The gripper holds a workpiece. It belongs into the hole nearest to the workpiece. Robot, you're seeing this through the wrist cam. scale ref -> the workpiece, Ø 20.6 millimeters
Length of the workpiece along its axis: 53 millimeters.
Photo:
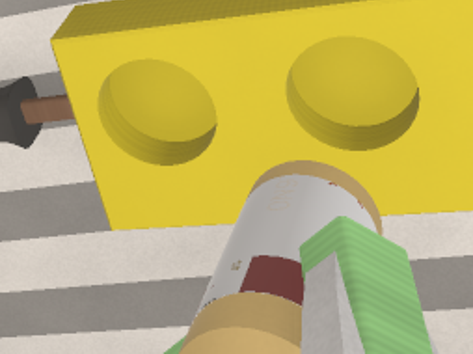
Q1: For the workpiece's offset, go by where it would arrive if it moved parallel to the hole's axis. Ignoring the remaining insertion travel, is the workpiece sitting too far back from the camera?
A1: Yes.

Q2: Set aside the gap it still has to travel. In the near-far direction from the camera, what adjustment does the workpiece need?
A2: Move it nearer the camera.

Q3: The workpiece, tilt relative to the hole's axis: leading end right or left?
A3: right

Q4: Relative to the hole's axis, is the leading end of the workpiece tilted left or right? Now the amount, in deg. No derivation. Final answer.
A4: right, 5 deg

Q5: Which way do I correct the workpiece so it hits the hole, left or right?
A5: right

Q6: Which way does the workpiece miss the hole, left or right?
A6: left
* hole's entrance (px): [351, 94]
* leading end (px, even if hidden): [315, 214]
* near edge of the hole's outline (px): [359, 37]
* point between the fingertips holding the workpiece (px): [275, 306]
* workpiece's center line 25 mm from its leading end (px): [281, 323]
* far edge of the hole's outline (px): [343, 149]
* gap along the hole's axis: 32.4 mm
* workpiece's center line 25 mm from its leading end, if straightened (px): [296, 340]
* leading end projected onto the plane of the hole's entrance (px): [332, 100]
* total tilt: 7 deg
